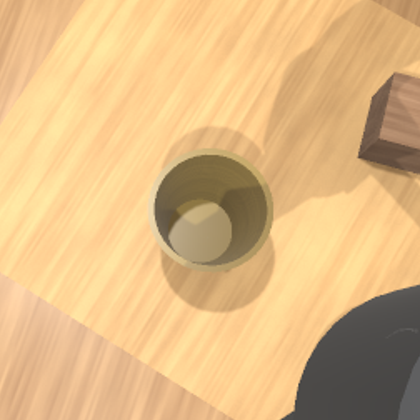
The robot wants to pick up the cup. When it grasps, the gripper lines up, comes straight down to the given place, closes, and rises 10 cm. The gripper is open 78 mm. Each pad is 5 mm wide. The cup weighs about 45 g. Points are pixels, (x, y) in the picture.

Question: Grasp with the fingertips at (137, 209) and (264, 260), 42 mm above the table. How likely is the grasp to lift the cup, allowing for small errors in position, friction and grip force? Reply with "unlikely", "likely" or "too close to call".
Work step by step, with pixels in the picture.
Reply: Way in: clear.
The fingers overlap it by 30 mm from their tips.
Width at the pads: 65 mm
Once gripped, the pads press on it about 10° from head-on.
Weight: about 45 g
Center of mass: (204, 222), 9 mm horizontally from the middle of where it's gripped
The pads can hold that.
Answer: likely
